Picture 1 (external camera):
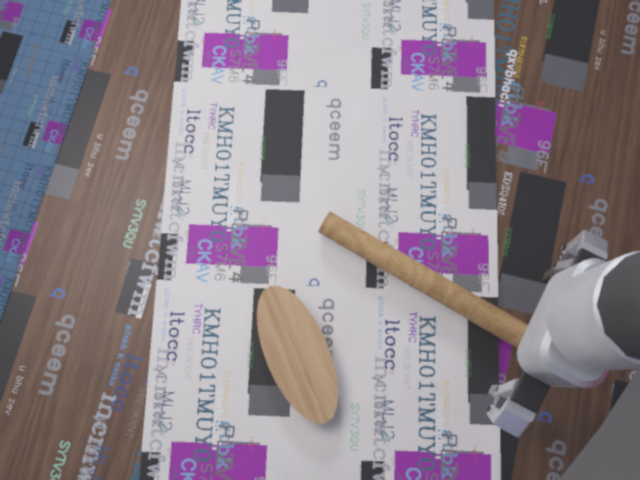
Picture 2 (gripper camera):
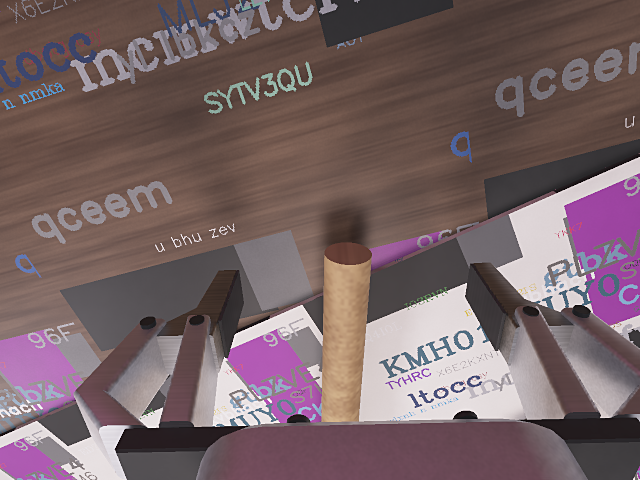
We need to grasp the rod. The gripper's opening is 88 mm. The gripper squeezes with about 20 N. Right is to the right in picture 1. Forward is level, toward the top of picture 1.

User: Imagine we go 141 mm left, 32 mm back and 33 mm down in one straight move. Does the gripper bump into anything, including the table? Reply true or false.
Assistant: true
